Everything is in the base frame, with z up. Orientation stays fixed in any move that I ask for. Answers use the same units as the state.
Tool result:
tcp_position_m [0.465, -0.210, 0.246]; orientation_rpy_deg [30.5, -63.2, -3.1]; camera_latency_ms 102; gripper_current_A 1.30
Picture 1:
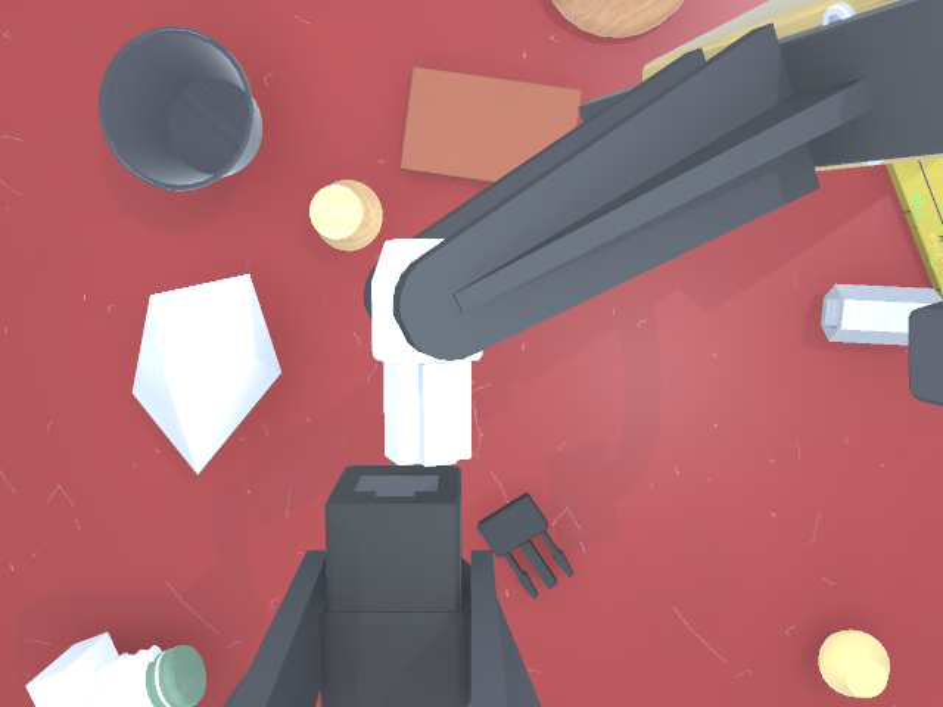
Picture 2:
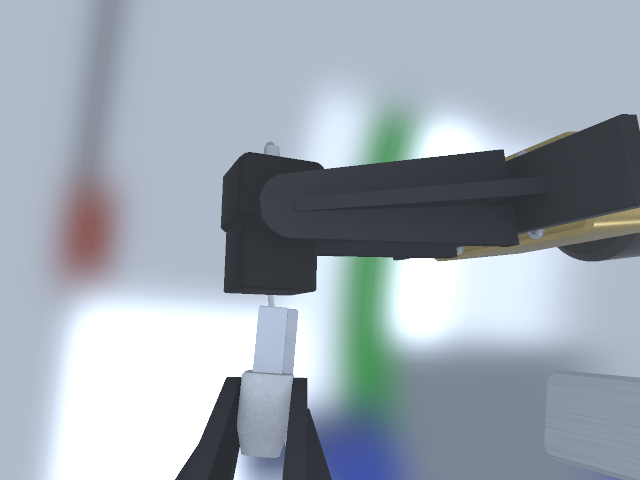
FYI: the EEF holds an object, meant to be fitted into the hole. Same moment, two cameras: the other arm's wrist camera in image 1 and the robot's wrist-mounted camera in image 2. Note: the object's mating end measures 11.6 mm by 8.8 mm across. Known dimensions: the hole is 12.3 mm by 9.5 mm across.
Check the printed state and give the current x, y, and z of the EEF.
[0.465, -0.210, 0.246]
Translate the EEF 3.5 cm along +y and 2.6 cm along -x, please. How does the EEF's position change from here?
[-0.026, 0.035, 0.000]
